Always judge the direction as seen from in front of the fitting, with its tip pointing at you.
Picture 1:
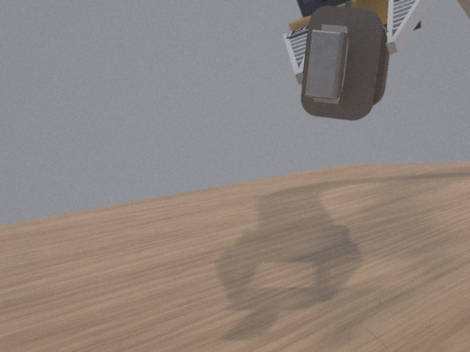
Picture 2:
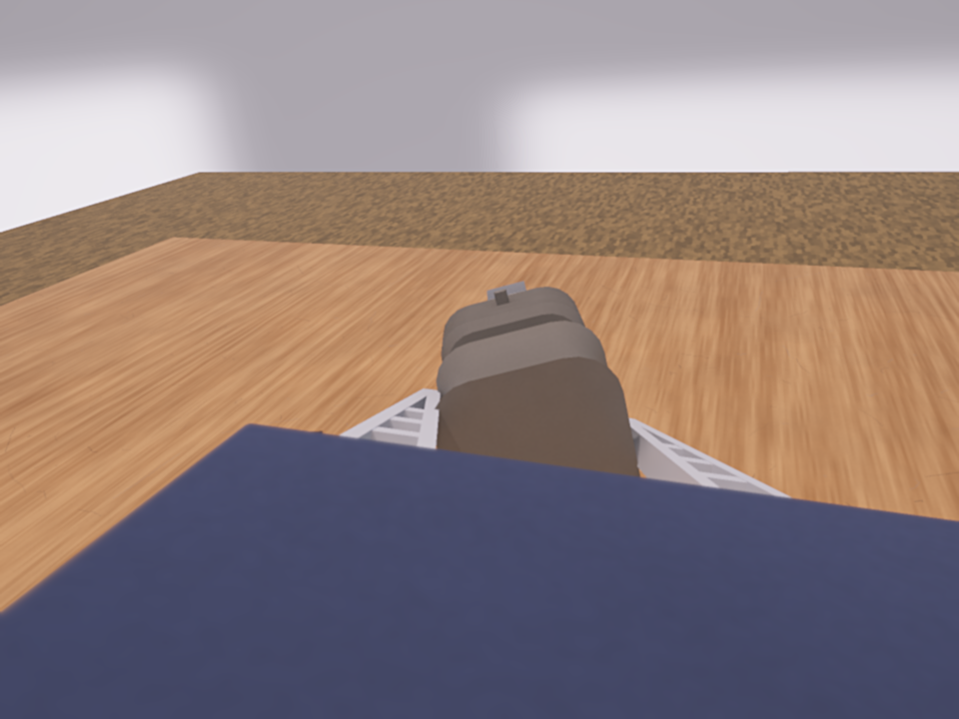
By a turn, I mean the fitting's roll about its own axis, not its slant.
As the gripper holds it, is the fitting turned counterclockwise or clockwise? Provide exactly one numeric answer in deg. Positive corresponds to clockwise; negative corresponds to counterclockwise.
24

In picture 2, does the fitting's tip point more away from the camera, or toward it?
away
